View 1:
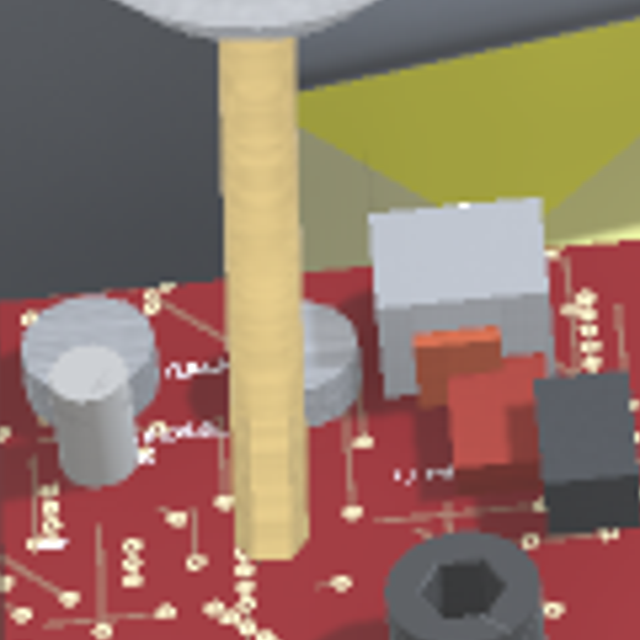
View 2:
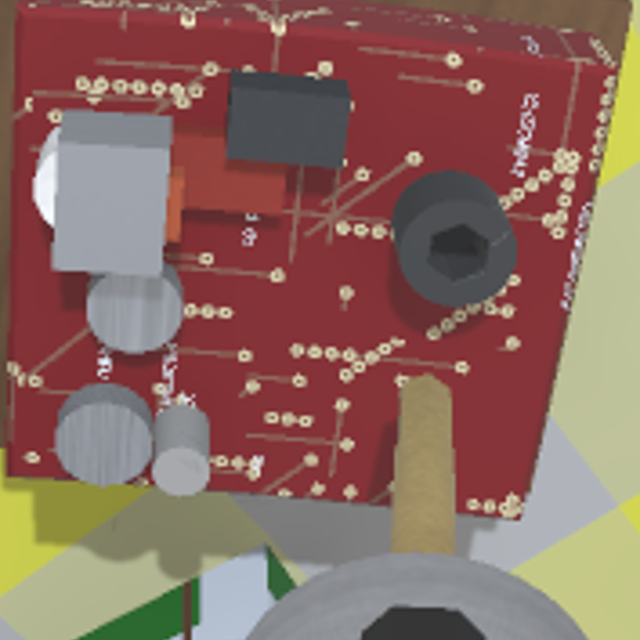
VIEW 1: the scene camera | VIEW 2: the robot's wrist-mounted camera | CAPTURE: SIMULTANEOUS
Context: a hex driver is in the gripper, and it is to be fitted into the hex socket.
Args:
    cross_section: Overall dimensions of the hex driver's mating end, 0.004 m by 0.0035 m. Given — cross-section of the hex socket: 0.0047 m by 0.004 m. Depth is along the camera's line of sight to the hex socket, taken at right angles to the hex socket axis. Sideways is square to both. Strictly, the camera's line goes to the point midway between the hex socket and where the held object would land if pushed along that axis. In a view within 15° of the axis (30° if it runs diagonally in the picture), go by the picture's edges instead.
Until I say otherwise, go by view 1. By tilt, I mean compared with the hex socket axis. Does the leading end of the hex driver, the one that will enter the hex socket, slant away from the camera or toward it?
toward

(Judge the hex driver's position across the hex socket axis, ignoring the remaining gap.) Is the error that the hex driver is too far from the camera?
Yes

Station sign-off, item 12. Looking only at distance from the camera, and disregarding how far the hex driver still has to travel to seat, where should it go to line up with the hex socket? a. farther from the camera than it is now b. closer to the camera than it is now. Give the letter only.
b

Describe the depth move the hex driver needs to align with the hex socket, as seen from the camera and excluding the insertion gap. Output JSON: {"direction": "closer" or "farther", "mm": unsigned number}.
{"direction": "closer", "mm": 2}

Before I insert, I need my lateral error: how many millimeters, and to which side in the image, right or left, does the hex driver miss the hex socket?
10 mm, left

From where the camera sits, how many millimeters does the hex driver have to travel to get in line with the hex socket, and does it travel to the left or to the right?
10 mm, to the right

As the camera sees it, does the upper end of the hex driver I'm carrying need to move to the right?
No
